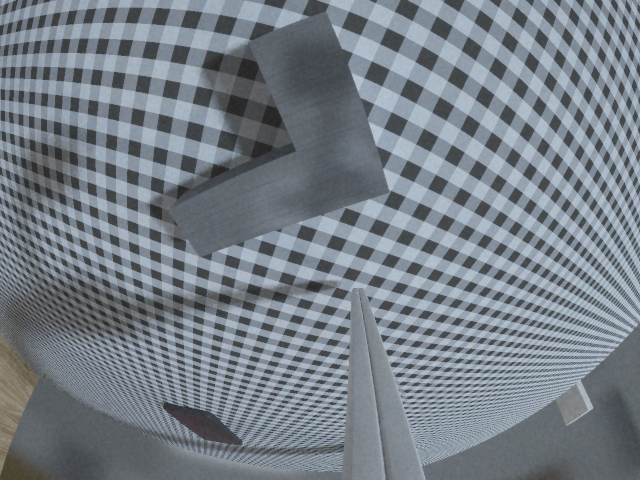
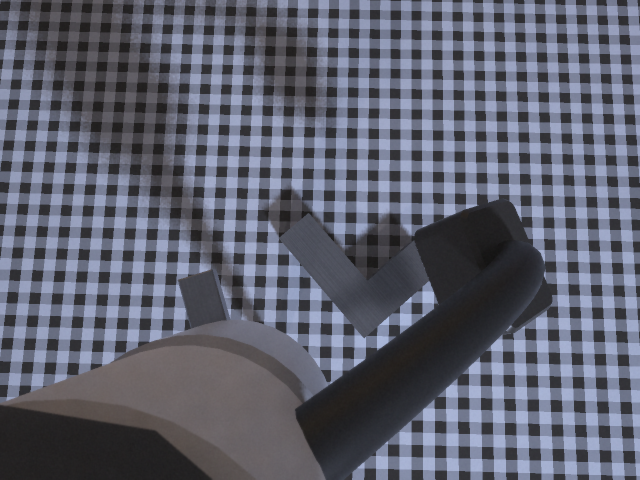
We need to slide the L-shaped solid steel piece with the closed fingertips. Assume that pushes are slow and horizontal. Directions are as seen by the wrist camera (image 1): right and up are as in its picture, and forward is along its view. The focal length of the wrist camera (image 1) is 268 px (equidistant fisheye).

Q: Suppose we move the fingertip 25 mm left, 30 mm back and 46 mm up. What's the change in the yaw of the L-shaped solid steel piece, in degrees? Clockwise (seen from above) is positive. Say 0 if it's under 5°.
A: 0

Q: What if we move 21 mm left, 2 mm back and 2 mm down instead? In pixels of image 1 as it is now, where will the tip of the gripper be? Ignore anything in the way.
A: [310, 297]
